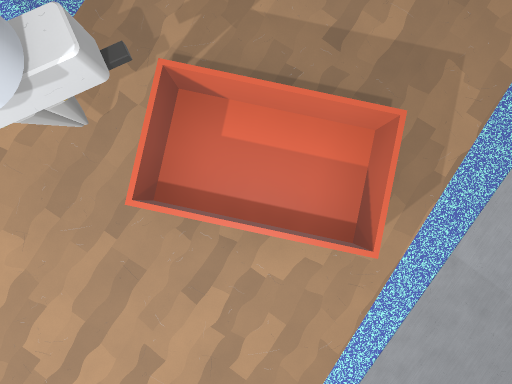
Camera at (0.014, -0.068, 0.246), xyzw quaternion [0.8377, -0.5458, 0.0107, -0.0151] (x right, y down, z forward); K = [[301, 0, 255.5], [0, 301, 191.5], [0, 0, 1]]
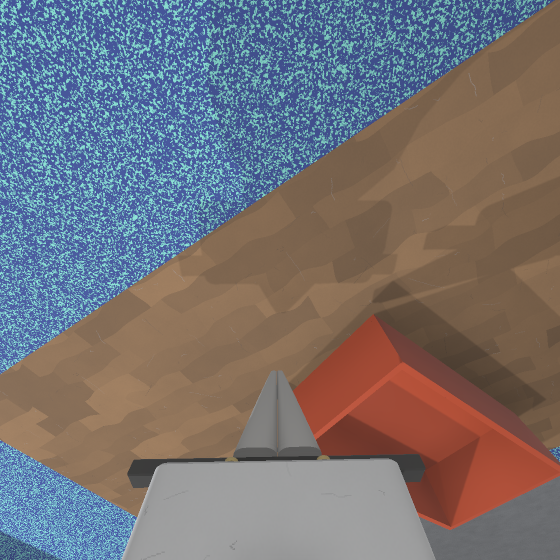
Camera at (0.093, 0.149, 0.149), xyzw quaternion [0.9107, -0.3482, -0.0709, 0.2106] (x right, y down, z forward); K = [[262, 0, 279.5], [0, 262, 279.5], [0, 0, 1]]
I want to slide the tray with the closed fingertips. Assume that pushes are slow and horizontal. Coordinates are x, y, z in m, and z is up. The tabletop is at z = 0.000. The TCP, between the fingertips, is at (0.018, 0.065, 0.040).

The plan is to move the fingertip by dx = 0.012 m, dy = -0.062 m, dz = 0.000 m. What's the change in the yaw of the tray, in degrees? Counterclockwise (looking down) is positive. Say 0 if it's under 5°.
0

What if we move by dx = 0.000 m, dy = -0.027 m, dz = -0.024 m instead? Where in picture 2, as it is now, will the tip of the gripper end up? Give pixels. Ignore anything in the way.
(303, 370)

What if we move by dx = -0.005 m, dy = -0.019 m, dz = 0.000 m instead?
(291, 397)
